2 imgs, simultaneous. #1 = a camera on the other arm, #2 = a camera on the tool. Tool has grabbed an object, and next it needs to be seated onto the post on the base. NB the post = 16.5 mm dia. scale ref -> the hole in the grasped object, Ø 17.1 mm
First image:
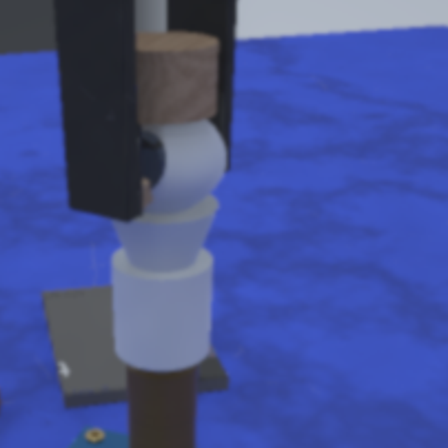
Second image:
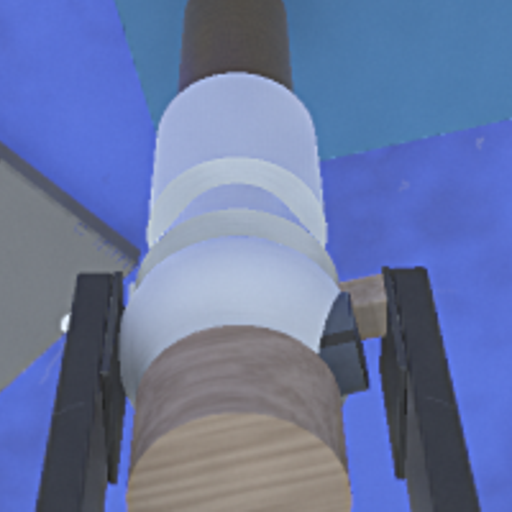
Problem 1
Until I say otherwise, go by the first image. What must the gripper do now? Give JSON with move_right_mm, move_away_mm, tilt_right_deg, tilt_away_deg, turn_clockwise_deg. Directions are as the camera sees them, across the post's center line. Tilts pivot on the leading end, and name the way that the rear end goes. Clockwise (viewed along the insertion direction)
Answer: {"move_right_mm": 0.0, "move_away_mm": 0.2, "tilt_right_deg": 0, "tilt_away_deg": 0, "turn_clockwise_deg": 0}
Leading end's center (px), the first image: (162, 347)
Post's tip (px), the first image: (162, 356)
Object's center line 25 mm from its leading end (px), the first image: (162, 240)
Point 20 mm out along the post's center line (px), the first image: (162, 273)
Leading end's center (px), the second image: (236, 142)
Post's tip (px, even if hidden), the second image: (235, 135)
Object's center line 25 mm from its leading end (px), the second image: (237, 255)
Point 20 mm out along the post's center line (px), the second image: (235, 220)
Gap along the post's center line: 2.2 mm
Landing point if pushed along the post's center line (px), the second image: (236, 134)
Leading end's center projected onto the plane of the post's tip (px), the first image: (162, 356)

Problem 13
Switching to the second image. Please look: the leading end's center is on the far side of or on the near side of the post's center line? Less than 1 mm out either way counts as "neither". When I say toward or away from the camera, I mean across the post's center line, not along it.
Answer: neither
